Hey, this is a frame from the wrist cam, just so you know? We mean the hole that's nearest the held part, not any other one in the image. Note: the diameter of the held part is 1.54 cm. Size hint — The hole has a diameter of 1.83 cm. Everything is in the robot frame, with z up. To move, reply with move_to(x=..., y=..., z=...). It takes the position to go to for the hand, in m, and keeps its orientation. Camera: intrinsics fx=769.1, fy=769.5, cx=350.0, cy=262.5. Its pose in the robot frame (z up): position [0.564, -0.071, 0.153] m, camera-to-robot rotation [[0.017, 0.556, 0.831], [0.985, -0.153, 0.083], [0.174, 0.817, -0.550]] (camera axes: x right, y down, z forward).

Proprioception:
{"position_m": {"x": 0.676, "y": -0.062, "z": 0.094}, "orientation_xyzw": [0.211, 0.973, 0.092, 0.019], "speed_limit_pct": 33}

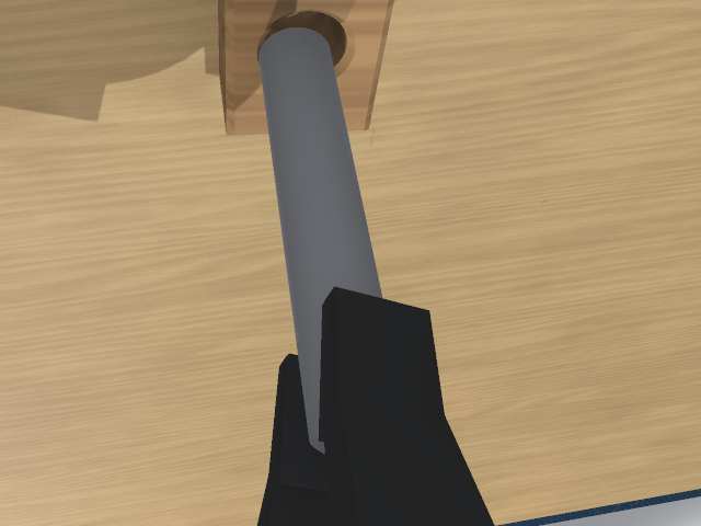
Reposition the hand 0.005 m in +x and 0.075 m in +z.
move_to(x=0.681, y=-0.062, z=0.169)
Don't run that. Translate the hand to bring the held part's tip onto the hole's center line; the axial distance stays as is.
move_to(x=0.677, y=-0.059, z=0.094)
